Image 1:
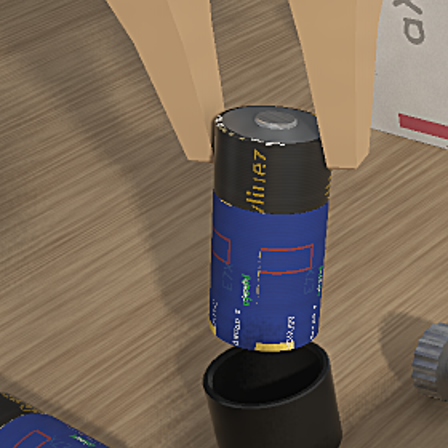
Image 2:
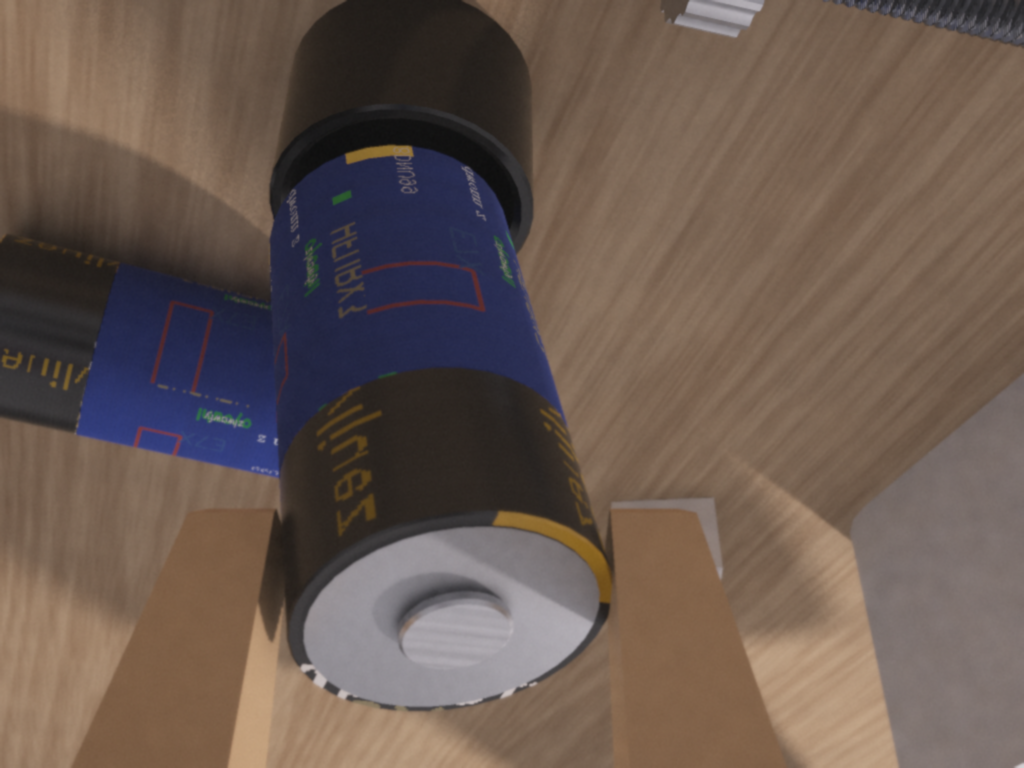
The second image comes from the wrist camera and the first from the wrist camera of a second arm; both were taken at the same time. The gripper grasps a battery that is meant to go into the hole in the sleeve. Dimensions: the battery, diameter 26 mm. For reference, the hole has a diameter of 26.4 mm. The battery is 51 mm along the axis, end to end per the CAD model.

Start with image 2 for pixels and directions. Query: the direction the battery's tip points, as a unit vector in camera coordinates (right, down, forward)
[-0.18, -0.68, 0.71]

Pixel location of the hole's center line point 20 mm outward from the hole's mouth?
(391, 342)

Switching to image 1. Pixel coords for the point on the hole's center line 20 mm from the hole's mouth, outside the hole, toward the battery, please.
(251, 298)

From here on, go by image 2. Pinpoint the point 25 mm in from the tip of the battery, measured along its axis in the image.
(416, 404)

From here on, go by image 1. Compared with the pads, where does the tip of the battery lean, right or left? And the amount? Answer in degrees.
10° left

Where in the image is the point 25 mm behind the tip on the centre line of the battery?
(269, 229)

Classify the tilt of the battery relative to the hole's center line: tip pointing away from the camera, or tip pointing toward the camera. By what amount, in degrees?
2° toward

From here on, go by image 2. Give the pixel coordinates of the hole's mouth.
(402, 212)

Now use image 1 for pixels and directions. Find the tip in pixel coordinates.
(264, 326)

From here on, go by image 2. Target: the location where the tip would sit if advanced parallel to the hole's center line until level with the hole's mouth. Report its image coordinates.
(395, 186)

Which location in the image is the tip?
(390, 247)

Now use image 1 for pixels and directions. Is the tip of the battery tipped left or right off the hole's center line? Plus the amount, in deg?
13° left

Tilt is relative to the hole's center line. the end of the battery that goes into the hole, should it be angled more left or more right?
right

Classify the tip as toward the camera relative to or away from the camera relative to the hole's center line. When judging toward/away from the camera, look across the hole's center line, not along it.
away

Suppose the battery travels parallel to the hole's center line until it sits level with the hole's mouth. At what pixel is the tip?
(271, 360)

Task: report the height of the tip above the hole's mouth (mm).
9.7

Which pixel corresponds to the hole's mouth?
(266, 369)
